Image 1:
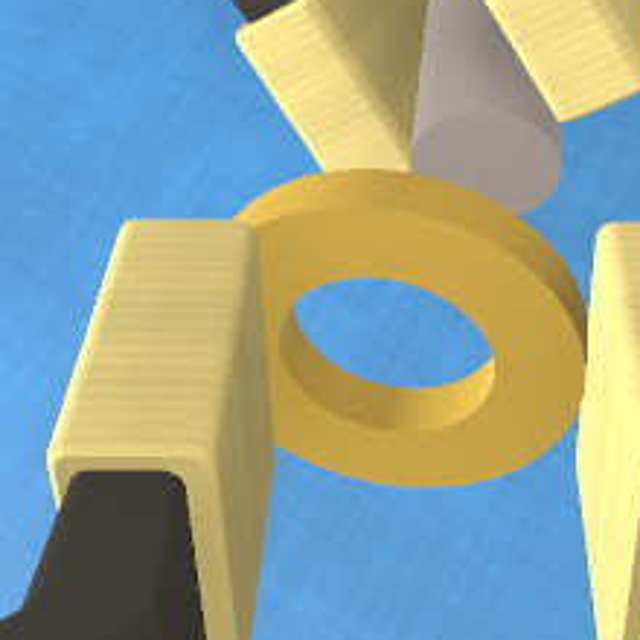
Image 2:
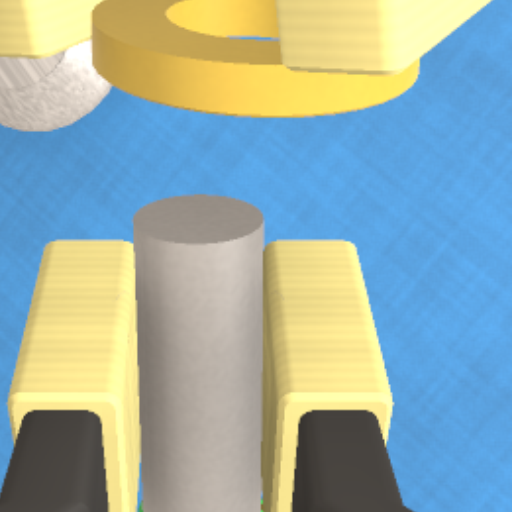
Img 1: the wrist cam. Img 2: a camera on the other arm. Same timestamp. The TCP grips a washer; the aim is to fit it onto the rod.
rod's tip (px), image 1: (485, 167)
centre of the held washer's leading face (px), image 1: (395, 315)
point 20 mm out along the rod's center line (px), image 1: (475, 359)
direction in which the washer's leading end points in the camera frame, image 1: [0.16, -0.54, 0.82]
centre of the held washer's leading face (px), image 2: (253, 60)
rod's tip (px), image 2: (198, 217)
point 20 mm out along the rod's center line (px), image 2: (195, 14)
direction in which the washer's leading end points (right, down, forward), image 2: [-0.02, 0.93, 0.36]
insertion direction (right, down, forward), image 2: [0.01, 0.97, 0.26]
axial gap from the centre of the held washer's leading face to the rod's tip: 16.3 mm
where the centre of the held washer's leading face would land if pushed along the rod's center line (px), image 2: (252, 230)
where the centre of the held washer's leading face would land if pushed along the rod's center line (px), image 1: (413, 165)

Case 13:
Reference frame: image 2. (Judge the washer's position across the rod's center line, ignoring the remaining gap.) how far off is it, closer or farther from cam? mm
closer, 3.1 mm

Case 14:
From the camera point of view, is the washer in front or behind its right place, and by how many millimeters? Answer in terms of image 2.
In front, 3.1 mm

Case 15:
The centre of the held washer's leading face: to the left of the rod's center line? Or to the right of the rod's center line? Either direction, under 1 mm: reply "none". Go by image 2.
right

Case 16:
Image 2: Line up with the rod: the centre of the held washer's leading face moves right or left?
left

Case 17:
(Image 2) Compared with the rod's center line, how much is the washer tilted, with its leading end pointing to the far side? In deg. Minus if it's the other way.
6

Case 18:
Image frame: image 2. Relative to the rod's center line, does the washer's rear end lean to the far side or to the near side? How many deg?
6° to the near side
